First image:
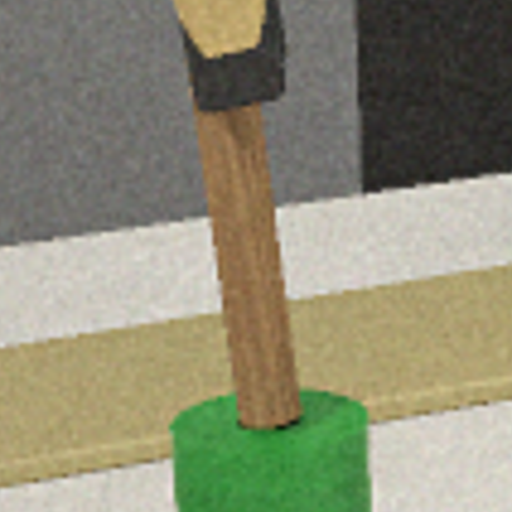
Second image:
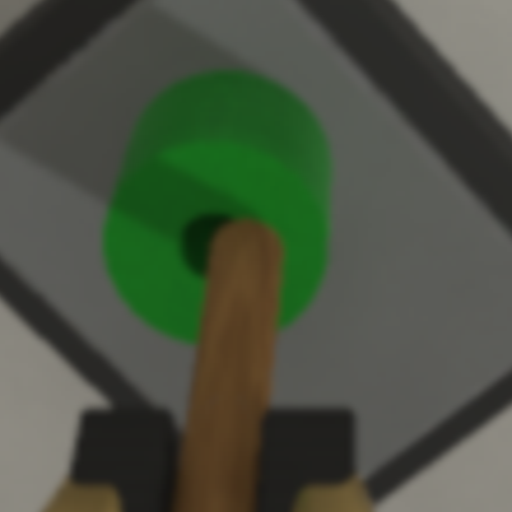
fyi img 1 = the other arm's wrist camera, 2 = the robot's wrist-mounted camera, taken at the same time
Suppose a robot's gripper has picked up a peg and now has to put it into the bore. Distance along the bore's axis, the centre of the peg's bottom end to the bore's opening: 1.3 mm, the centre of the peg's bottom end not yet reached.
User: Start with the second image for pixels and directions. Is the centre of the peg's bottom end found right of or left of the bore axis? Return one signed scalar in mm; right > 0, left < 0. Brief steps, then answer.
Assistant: Tip at (247, 250), bore at (215, 247)
Gap along the axis ≈ 1.3 mm
Pushed straight in, it lands at (248, 244)
Its miss has a component of 32.1 px right
Scale that way ≈ 12.52 px/mm
Offset = 32.1 / 12.52 = 2.6 mm
Answer: +2.6
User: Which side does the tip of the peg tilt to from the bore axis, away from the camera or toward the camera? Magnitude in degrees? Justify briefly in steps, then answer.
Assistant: If it were straight, the peg would be seen about 25° from end-on
It's seen about 30° from end-on
Its tail end leans 30 - 25 = 5° away from the camera, so its tip points toward the camera
Answer: toward, 5°
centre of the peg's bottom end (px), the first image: (270, 416)
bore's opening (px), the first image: (268, 420)
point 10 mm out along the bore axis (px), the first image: (263, 312)
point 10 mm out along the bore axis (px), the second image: (206, 302)
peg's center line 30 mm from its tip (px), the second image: (220, 476)
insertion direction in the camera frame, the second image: [0.00, -0.41, 0.91]
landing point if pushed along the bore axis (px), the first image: (271, 430)
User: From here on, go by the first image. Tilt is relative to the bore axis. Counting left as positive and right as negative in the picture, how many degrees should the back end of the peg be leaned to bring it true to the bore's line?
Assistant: -5°
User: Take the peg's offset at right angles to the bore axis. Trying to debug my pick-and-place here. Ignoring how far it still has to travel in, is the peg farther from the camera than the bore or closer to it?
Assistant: Closer
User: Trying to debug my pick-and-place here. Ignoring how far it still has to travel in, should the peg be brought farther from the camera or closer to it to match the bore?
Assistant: Farther
